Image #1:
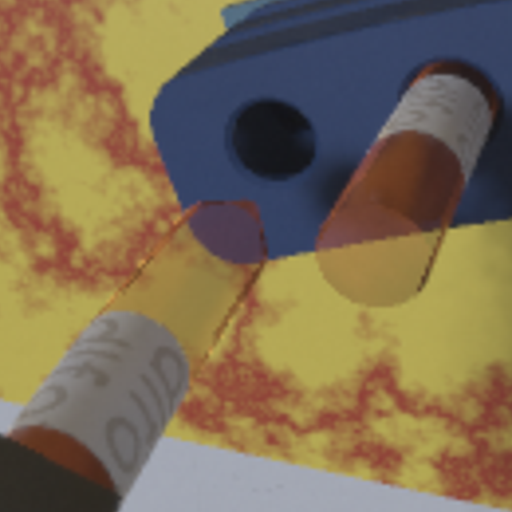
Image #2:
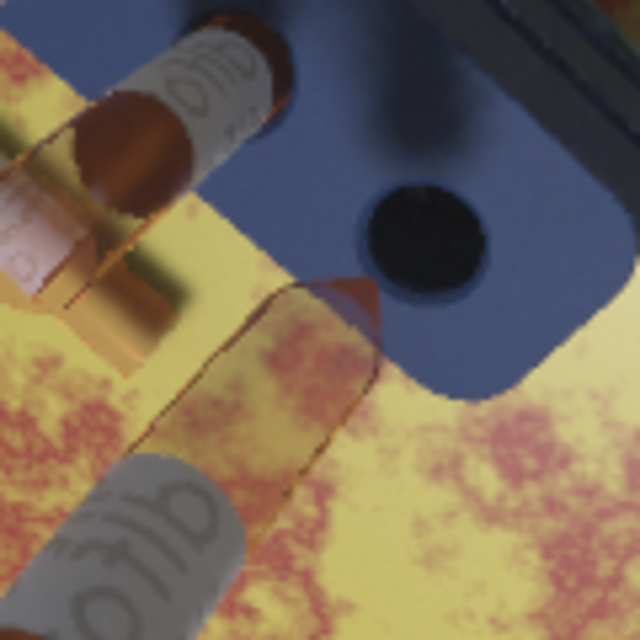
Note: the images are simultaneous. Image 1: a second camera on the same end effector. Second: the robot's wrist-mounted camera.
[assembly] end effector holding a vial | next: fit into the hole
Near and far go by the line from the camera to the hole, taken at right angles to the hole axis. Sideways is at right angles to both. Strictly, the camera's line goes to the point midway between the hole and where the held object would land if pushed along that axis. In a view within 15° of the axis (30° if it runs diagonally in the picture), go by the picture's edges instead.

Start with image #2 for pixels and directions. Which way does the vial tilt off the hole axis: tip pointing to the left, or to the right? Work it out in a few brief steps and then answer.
Tip at (364, 290)
50 mm back along its center line: (180, 512)
If it were straight, that would be at (217, 513)
The difference has a component of 37.5 px to the left
At about 8.82 px/mm, that's 37.5 / 8.82 = 4.3 mm
Its back end leans asin(4.3 / 50) = 5° that way, so its tip points to the right
=> Right

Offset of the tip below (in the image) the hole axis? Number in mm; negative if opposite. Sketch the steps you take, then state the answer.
Tip at (364, 290), hole at (422, 244)
Gap along the axis ≈ 24.7 mm
Pushed straight in, it lands at (417, 216)
Its miss has a component of 28.1 px toward the top of the picture
Scale that way ≈ 6.43 px/mm
Offset = 28.1 / 6.43 = 4.4 mm
=> -4.4
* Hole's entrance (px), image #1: (271, 144)
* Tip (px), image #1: (247, 210)
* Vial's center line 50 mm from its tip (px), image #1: (139, 356)
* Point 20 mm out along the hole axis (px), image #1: (235, 189)
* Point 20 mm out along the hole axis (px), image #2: (381, 305)
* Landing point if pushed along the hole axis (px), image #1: (290, 153)
